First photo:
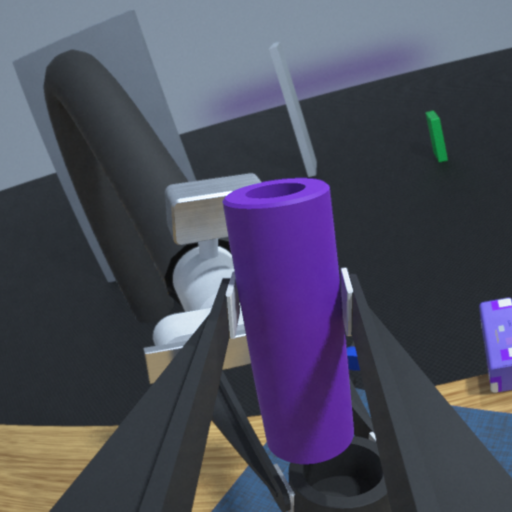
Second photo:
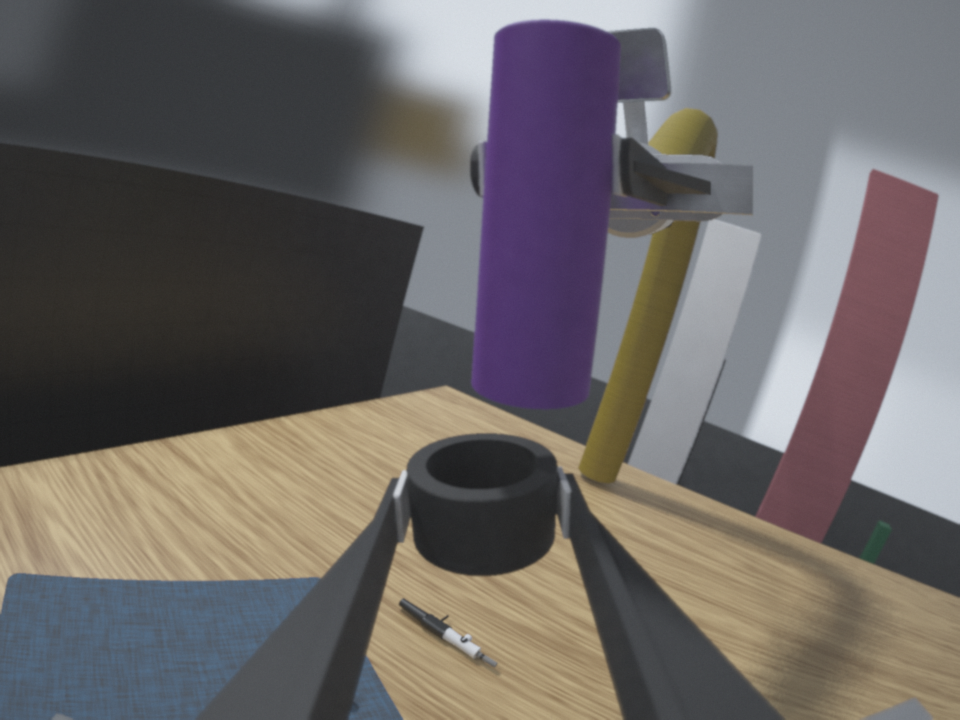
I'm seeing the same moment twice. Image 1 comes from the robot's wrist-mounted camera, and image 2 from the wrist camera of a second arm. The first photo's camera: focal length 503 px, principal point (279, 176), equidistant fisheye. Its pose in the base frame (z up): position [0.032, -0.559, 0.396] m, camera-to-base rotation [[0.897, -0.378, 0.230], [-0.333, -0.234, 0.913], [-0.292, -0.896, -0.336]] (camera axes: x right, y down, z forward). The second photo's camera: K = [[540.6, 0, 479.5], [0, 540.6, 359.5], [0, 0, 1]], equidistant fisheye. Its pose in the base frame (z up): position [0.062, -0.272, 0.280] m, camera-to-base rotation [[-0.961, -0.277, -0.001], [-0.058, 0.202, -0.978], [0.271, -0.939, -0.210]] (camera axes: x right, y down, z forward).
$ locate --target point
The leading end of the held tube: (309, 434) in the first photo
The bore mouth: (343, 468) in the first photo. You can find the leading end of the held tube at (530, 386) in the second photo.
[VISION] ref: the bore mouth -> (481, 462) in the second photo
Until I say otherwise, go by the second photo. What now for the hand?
Tilt the held tube's rear end 5 deg left, pivoting on its tip. Move the held tube 14.8 mm left and 1.0 mm away from the camera. Then push it straight in.
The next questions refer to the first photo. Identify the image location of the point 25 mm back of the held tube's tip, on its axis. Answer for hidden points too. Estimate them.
(302, 384)
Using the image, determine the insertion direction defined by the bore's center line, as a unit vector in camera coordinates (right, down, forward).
[0.04, 0.98, 0.19]
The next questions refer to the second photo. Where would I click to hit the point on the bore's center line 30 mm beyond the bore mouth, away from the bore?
(478, 368)
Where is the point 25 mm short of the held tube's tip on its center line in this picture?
(538, 301)
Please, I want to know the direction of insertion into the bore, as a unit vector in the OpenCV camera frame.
[0.03, 0.96, 0.27]
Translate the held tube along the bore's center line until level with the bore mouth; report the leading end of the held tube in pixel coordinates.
(530, 462)
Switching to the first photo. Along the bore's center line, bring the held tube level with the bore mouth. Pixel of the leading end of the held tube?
(310, 477)
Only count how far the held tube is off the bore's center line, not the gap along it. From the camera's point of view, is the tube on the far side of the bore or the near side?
The near side
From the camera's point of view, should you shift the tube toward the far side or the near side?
The far side
